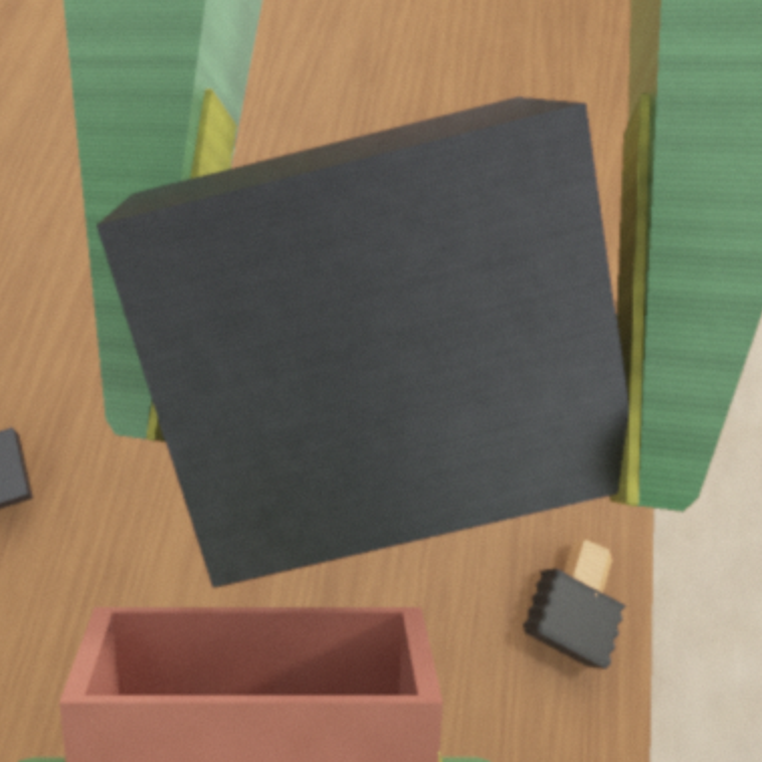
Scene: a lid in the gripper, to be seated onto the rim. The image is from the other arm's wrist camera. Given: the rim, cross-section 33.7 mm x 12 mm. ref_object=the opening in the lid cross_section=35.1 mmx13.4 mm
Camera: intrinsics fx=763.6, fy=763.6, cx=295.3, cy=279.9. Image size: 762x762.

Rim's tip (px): (254, 651)
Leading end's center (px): (408, 491)
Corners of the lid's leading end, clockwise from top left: (223, 491), (568, 410), (640, 491), (213, 590)
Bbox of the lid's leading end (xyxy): [213, 410, 640, 590]
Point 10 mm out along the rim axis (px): (253, 561)
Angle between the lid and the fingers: 35.1 degrees
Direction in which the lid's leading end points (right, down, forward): [0.24, 0.94, 0.26]
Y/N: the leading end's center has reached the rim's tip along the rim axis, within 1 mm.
No
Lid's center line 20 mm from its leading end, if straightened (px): (417, 295)
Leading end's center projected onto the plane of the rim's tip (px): (402, 609)
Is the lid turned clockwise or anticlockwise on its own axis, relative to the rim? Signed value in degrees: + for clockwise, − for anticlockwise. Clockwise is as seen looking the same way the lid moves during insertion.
-2.1
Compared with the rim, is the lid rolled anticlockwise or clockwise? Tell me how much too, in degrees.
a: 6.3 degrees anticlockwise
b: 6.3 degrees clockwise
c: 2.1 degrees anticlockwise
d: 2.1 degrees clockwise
c
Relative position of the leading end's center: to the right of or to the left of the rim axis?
Right
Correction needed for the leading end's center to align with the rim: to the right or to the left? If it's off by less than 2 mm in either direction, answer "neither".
Left
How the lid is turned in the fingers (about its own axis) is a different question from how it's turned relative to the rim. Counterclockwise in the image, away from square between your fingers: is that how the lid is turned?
Yes
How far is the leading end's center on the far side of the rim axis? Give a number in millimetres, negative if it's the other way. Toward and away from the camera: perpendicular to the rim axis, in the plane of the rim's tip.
6.5
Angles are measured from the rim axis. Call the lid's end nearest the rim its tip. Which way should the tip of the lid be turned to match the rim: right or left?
Left
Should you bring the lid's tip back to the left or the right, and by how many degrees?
The left, 13.8°
